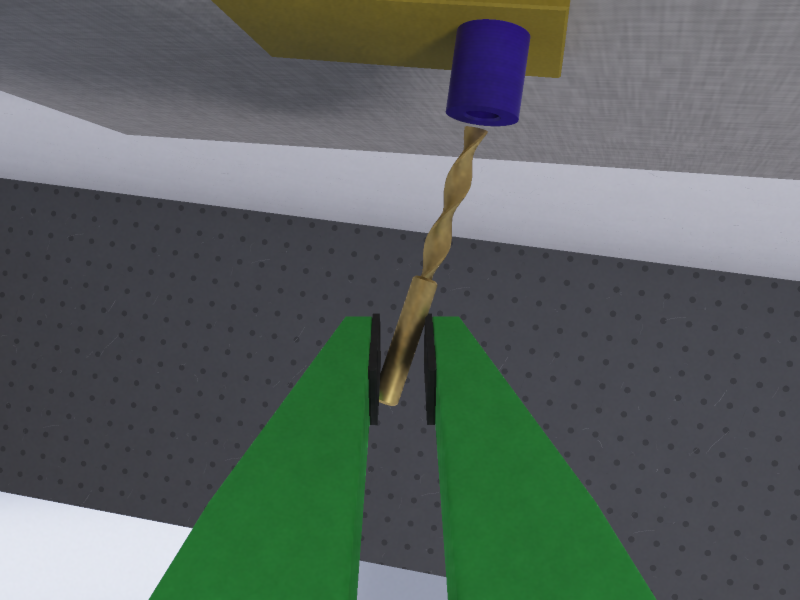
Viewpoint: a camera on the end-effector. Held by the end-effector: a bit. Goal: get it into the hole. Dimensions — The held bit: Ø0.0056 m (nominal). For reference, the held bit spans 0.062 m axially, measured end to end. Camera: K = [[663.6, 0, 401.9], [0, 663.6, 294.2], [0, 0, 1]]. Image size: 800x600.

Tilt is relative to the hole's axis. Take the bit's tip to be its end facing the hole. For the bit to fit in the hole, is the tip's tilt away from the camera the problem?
Yes

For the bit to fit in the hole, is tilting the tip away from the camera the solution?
No

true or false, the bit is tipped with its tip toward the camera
false

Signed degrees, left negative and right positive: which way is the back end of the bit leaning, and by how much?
-10°

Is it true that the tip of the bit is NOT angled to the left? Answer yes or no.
yes

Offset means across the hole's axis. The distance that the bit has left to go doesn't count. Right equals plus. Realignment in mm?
0.8 mm

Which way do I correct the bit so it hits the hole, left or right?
right

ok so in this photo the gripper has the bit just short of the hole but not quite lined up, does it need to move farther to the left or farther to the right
farther to the right
